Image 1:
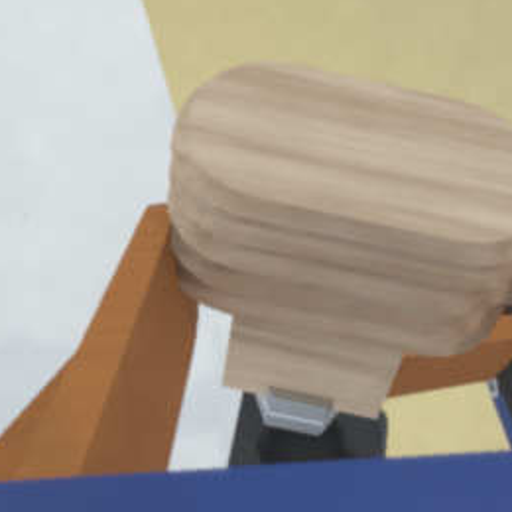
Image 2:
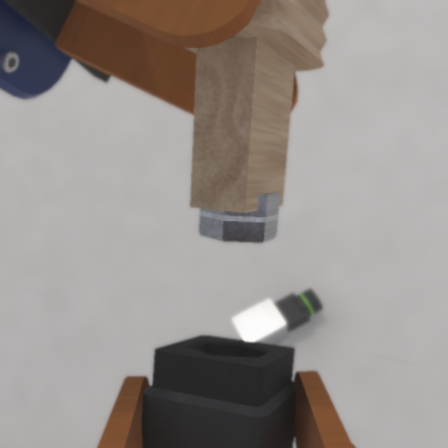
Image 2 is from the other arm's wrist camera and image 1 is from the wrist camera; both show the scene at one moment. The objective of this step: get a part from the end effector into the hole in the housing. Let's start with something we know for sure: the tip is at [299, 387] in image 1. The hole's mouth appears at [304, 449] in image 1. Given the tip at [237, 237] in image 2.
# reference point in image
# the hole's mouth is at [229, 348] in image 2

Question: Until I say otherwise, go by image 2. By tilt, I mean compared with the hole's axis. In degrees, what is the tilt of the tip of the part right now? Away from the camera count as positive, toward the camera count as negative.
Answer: +10°
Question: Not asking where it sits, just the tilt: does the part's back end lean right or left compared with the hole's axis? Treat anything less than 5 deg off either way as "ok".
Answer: ok
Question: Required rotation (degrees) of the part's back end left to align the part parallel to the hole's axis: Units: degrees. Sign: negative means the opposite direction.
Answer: -1
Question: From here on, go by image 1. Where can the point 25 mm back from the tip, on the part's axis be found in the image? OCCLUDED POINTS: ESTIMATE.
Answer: [325, 297]
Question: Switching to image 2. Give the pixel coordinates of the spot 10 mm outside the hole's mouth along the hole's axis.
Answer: [232, 299]
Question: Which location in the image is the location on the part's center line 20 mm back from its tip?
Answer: [244, 134]
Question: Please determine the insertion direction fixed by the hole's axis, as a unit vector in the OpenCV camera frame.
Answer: [-0.08, 0.99, 0.07]
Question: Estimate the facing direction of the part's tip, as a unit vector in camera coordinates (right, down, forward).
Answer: [-0.06, 0.97, 0.24]
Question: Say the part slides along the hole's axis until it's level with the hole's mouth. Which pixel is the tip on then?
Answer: [228, 348]
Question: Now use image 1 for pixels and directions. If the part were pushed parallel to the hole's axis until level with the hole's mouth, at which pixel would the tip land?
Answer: [304, 449]
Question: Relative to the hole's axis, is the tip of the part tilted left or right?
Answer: left
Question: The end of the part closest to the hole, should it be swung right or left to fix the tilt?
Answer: It should be swung right.
